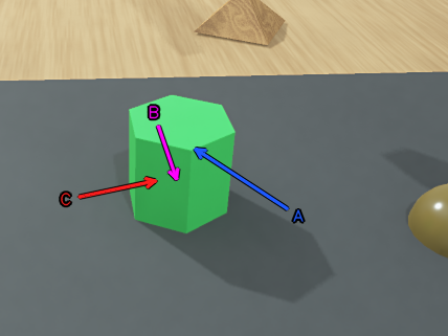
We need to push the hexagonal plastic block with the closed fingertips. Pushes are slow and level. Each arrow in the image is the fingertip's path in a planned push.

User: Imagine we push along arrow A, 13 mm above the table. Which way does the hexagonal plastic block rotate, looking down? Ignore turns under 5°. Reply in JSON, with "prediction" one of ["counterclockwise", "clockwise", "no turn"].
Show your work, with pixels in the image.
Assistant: The push goes from [287, 208] to [196, 149].
In the image, it goes mostly left.
The center of mass is at [178, 161]. Projected to the push's height, it's at [177, 176].
The push's line passes above the center of mass.
Pushing left, above the center of mass, turns it counterclockwise.
Answer: {"prediction": "counterclockwise"}
